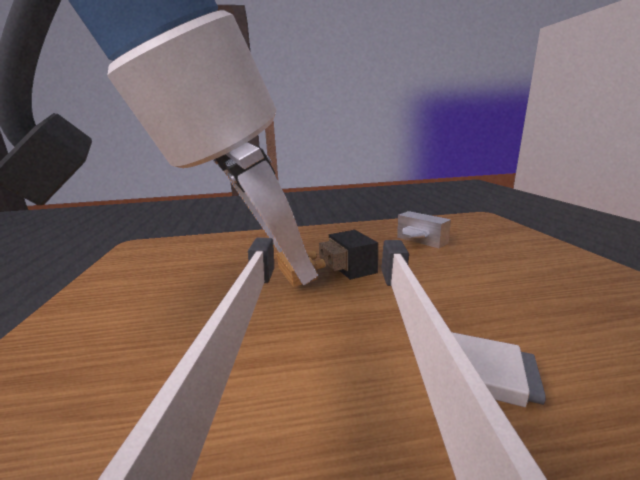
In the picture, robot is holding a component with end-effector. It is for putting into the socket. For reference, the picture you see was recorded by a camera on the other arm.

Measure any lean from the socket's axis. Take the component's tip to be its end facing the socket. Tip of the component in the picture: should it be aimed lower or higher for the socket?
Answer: lower
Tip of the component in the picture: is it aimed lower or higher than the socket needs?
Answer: higher
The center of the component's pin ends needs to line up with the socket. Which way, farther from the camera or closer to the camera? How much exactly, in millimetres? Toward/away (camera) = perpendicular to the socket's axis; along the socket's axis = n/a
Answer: Unclear from this view: somewhere between 1.0 mm closer and 10.0 mm farther. A closer look or another angle would help.
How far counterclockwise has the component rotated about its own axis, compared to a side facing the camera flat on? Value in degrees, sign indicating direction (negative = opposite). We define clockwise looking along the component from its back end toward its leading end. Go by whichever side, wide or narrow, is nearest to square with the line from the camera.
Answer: -32
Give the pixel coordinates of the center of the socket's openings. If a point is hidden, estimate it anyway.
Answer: [326, 256]
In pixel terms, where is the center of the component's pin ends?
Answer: [319, 258]
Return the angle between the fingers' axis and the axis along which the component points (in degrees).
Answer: 70°
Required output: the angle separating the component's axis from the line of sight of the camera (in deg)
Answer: 70°
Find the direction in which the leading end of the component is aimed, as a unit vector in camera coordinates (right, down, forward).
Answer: [0.90, -0.26, 0.36]
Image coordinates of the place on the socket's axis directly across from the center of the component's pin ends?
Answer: [316, 258]
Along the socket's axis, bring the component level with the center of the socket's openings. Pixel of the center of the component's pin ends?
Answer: [328, 256]
